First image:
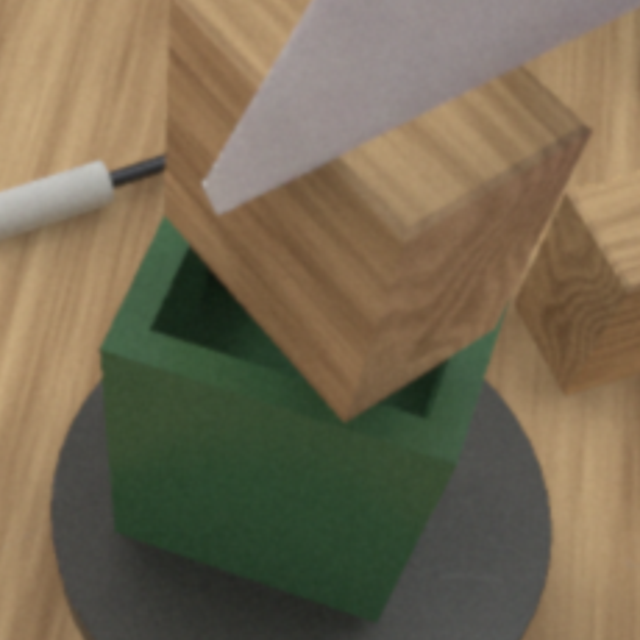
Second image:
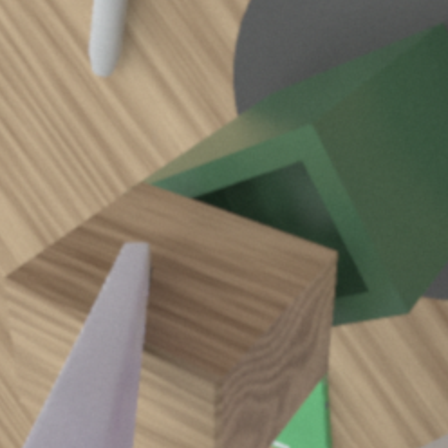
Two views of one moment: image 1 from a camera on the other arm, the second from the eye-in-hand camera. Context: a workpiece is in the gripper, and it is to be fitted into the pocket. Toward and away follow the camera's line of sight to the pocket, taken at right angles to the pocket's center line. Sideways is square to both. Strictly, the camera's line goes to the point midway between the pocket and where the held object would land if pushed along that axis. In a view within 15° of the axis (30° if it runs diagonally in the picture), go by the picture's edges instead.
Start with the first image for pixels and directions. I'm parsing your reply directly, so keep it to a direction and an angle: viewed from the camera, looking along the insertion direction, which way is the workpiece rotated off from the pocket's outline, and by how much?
clockwise 34.1°
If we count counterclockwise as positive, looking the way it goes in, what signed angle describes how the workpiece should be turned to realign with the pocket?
34.1°
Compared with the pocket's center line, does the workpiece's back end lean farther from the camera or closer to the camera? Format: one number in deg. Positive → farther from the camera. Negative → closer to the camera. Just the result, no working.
-0.7
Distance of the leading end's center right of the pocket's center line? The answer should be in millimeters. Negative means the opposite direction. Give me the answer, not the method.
0
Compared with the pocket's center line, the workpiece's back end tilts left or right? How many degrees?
1.0 deg right
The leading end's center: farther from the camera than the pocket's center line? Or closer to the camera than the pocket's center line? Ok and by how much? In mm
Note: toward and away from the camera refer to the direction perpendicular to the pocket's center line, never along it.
1 mm closer
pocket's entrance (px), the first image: (315, 302)
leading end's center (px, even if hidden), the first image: (324, 273)
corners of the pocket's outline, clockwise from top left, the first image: (212, 195), (477, 274), (428, 419), (149, 330)
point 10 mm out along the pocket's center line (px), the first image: (325, 255)
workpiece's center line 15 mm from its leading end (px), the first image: (343, 196)
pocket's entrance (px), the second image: (252, 248)
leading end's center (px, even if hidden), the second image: (235, 272)
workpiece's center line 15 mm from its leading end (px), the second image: (187, 317)
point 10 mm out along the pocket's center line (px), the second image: (222, 275)
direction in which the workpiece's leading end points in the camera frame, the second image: [0.51, -0.37, 0.77]
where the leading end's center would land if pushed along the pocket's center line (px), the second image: (257, 252)
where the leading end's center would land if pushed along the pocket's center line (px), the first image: (317, 308)
